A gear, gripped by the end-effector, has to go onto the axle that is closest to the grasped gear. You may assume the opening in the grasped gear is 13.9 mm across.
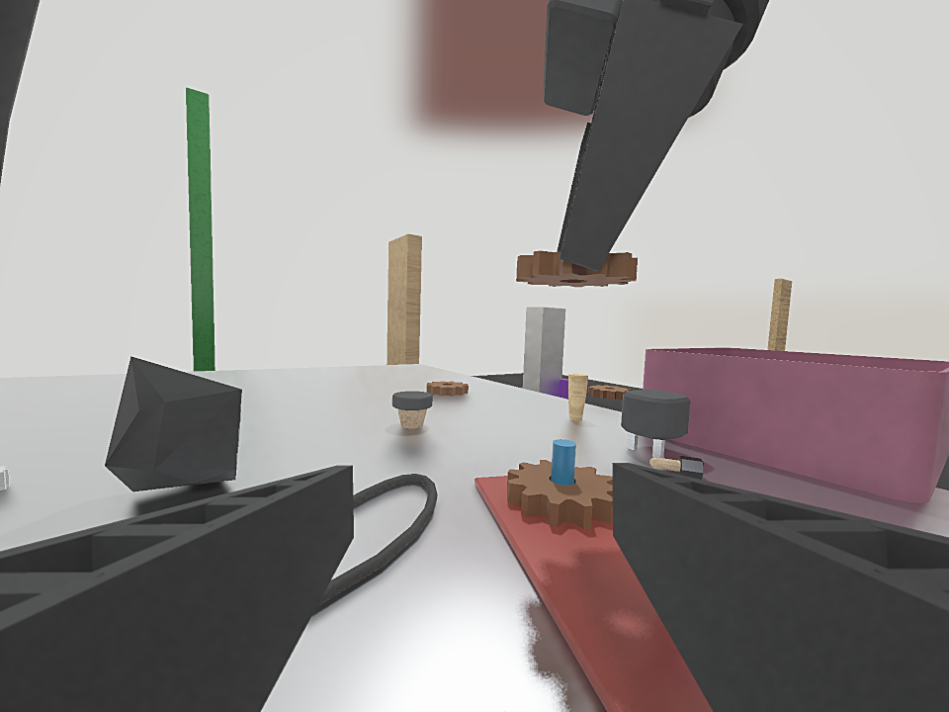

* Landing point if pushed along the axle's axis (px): (564, 442)
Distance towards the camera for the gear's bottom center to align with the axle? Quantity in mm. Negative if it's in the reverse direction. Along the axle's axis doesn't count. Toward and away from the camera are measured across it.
1
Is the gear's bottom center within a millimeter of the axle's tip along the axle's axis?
No
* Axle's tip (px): (564, 442)
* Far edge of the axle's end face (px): (564, 439)
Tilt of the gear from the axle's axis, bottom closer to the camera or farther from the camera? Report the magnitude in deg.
0 deg
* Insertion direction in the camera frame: [-0.04, 1.00, 0.08]
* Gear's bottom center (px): (573, 281)
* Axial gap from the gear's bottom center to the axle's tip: 83 mm
